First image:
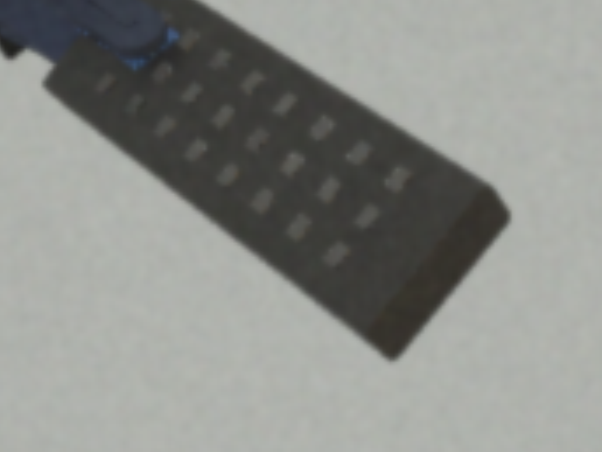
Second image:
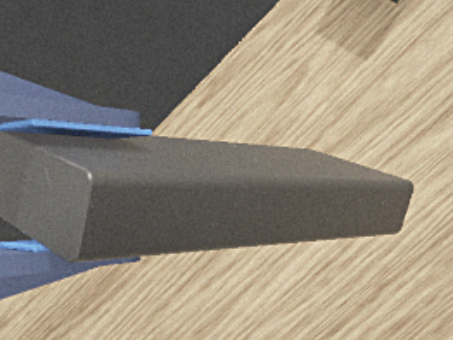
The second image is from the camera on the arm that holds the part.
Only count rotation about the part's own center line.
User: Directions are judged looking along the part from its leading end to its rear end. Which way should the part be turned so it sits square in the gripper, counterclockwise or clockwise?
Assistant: clockwise
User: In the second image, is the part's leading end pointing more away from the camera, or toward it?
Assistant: away
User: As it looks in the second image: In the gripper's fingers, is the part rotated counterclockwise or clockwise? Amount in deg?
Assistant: 18° clockwise
